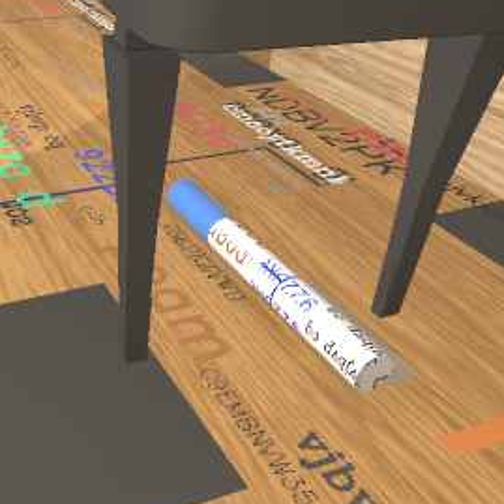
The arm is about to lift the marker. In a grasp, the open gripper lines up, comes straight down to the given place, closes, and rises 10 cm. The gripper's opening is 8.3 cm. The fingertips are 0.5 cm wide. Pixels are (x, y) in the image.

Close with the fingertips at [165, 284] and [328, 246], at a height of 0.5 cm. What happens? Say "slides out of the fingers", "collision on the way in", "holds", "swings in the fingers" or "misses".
holds
